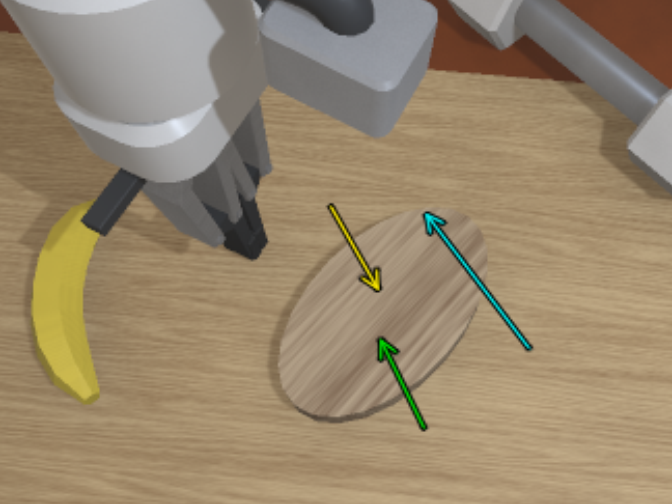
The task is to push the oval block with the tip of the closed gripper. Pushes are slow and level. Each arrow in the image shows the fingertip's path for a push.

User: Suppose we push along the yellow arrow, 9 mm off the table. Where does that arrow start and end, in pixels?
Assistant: From (330, 206) to (377, 288)

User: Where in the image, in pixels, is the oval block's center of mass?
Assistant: (386, 311)

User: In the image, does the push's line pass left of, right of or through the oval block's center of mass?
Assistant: Through it

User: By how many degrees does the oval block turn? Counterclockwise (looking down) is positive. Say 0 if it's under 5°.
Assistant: 0
